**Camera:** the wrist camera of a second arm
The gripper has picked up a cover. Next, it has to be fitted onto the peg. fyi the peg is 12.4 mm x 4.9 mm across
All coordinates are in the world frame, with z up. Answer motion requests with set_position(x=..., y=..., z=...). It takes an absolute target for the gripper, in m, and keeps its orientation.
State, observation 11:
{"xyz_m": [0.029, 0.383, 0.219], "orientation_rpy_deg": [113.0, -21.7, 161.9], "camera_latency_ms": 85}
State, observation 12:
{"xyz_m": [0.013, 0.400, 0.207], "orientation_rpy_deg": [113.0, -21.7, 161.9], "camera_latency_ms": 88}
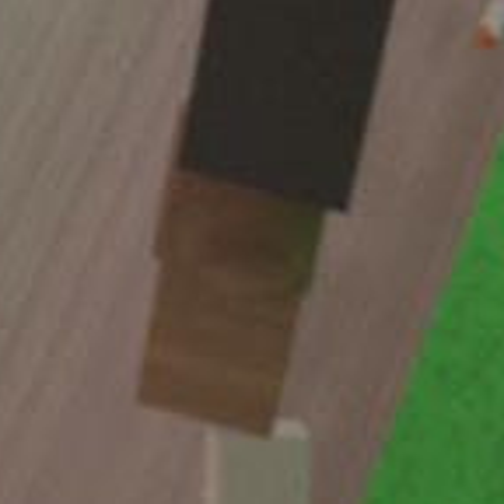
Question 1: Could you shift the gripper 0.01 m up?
set_position(x=0.013, y=0.400, z=0.217)

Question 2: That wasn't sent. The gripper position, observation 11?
[0.029, 0.383, 0.219]

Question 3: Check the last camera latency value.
88 ms
